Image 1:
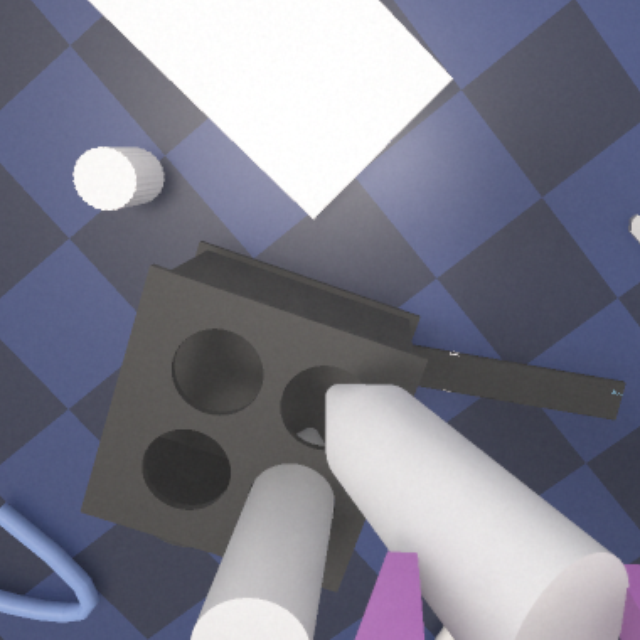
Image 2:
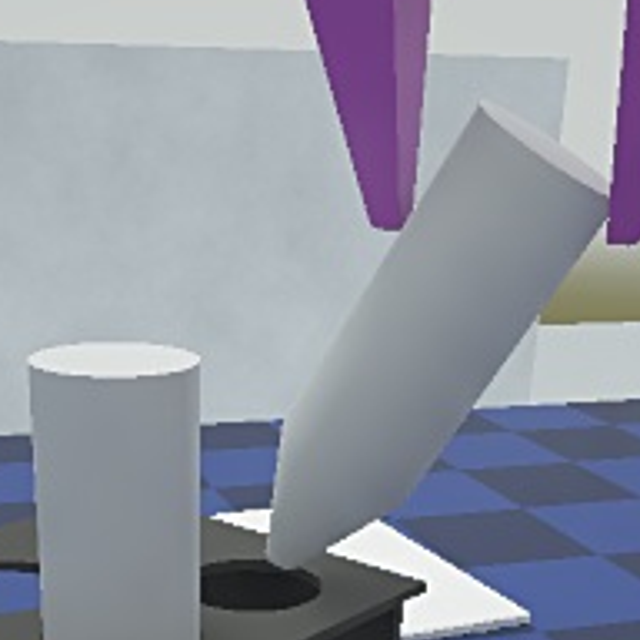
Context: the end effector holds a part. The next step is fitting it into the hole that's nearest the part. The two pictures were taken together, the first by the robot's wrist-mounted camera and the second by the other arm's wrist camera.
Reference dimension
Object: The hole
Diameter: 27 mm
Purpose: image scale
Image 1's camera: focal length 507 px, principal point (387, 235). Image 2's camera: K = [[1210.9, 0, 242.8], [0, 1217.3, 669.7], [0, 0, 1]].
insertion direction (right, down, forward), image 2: [-0.02, 0.90, 0.43]
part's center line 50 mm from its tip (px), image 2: (428, 335)
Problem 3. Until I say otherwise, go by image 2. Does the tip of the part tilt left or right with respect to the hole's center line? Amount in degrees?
left, 28 deg
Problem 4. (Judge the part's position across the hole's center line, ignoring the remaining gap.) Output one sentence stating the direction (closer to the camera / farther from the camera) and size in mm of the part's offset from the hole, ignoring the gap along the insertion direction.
The part is 4.5 mm farther from the camera.
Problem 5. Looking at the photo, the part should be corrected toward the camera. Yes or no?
Yes
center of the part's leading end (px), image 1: (336, 395)
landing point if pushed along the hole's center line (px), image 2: (280, 576)
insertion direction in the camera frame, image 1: [0.01, -0.17, 0.99]
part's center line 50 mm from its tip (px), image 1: (437, 499)
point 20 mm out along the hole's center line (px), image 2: (253, 480)
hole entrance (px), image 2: (251, 584)
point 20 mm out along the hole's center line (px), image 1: (315, 447)
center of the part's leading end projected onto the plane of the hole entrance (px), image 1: (337, 389)
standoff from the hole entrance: 3.6 mm
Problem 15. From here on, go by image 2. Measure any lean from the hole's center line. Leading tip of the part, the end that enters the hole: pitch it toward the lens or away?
Toward the lens
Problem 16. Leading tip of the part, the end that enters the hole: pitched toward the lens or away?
Away
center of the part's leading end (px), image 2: (280, 558)
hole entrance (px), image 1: (325, 408)
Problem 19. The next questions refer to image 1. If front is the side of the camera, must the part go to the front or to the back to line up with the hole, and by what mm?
To the back, 6.8 mm.
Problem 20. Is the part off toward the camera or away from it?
toward
